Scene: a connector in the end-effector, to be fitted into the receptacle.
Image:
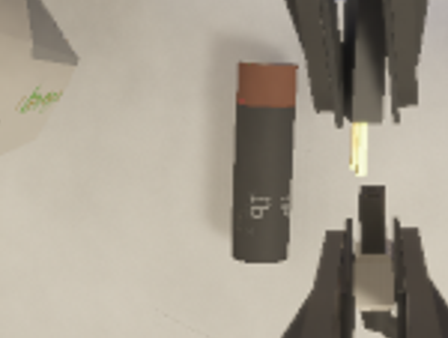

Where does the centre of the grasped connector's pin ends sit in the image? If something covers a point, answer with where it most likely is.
(357, 171)

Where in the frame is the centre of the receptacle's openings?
(371, 192)

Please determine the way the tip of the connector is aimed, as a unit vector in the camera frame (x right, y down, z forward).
[-0.06, 0.93, 0.37]

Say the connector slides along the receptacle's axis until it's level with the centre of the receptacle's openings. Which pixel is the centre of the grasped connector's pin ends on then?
(358, 197)

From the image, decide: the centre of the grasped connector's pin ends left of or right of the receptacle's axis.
Left

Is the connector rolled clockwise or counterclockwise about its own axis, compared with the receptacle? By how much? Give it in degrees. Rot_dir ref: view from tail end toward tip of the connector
Hard to tell from this view: probably between 5 degrees counterclockwise and 47 degrees counterclockwise. I'd look again from closer, or from another side.

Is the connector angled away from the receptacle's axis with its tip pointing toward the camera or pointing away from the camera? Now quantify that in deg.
1 degree away

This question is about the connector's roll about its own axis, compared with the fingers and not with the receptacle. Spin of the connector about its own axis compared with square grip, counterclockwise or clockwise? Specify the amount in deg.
Can't tell exactly from this view: probably between 2 degrees counterclockwise and 44 degrees counterclockwise. I'd look again from closer, or from another side.

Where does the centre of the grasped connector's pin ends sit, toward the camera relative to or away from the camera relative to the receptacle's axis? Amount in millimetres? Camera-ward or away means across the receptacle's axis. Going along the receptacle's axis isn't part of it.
Can't tell exactly from this view: somewhere between 6.0 mm toward and 4.0 mm away. I'd look again from closer, or from another side.
